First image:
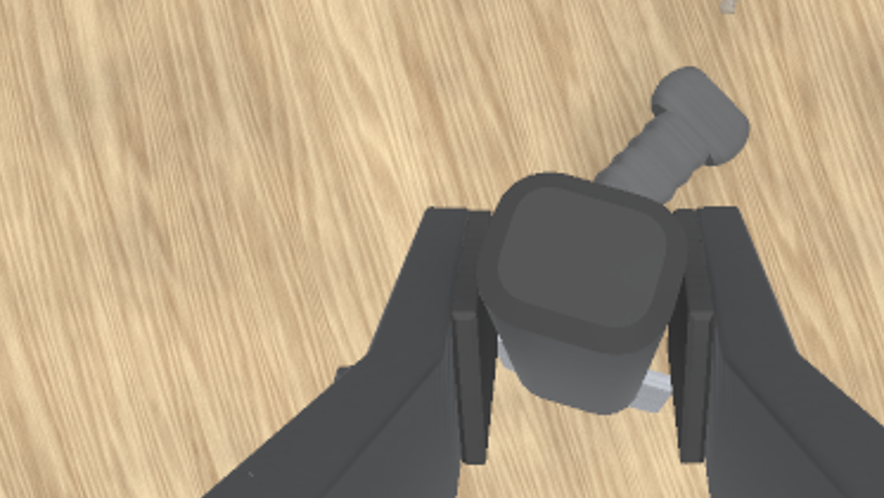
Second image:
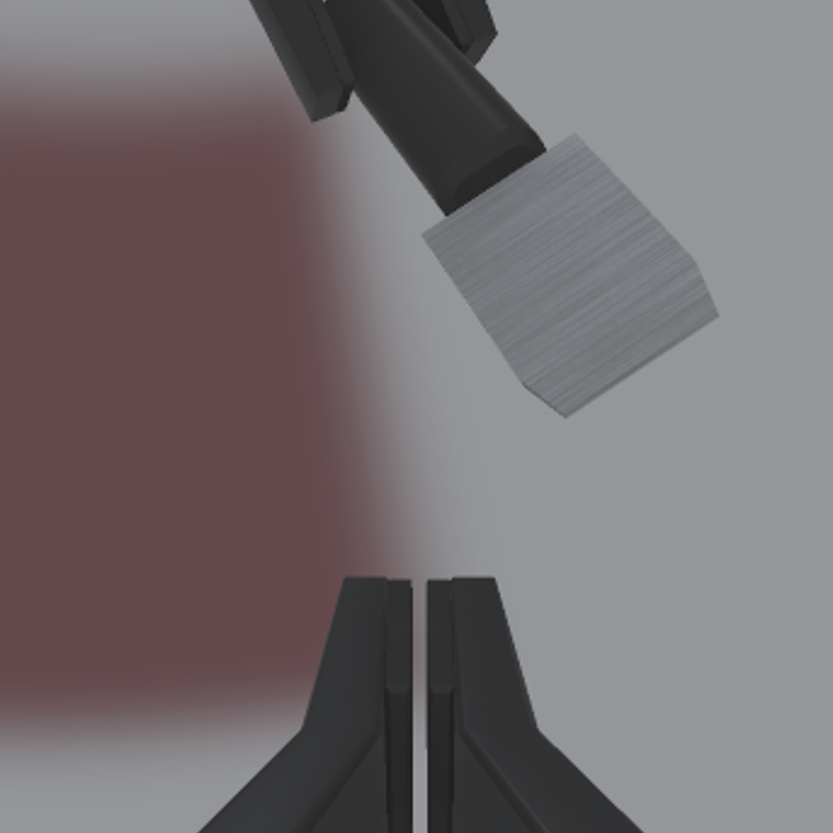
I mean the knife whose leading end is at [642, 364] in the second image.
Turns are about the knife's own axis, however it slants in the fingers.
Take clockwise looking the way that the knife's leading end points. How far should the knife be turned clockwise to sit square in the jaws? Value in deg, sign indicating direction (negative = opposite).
-17

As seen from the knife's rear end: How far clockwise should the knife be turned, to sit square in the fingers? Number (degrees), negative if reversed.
-17

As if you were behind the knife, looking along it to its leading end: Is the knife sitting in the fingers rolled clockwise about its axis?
Yes

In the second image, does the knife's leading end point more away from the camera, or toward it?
Toward
